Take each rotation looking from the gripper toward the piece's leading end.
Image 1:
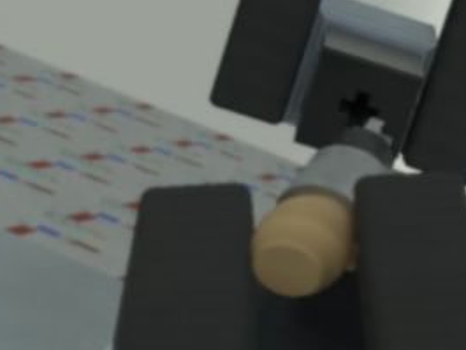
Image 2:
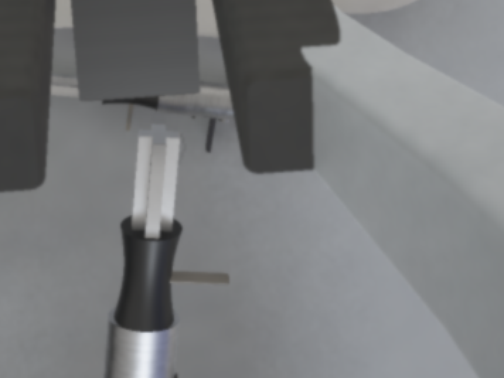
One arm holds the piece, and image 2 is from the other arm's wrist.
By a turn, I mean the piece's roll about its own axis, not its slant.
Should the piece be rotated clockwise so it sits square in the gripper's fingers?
no
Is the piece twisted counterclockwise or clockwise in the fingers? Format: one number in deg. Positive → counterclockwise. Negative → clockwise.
-20
